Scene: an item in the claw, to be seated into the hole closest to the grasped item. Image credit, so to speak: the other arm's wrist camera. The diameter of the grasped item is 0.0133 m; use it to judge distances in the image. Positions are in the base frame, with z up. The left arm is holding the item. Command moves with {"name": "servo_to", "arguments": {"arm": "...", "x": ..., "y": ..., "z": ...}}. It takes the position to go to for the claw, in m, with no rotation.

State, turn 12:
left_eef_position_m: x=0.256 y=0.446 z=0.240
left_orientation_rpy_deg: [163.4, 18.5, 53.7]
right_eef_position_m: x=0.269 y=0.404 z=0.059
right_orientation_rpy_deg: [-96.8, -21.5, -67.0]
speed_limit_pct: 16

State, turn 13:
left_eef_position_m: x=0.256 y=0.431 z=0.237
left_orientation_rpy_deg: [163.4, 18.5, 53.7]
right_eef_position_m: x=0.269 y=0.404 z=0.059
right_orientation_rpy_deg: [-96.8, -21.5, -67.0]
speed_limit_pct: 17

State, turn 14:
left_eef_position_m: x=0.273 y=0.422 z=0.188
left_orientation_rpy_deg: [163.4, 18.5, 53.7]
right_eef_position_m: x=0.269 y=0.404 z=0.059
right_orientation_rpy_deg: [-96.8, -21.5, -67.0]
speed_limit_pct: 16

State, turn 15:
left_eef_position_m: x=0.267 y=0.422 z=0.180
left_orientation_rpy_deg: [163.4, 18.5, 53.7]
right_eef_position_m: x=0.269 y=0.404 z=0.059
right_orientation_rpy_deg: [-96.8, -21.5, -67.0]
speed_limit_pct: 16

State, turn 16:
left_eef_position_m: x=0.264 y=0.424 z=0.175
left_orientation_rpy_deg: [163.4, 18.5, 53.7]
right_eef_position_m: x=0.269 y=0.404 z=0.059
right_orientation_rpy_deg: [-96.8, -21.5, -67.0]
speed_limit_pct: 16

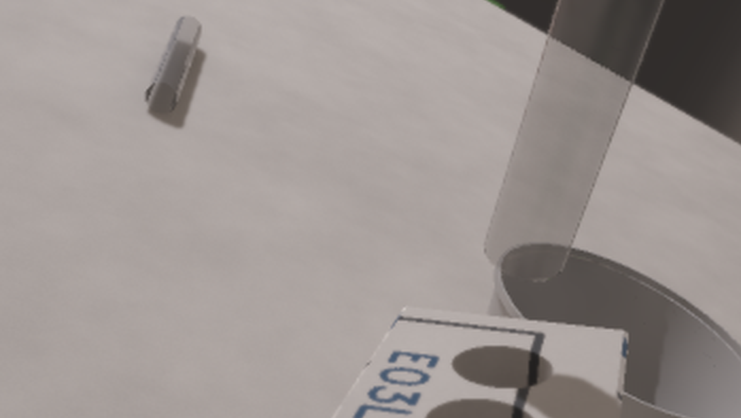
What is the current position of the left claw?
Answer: x=0.264 y=0.424 z=0.175
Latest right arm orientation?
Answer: [-96.8, -21.5, -67.0]
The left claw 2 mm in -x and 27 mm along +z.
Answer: {"name": "servo_to", "arguments": {"arm": "left", "x": 0.262, "y": 0.424, "z": 0.202}}
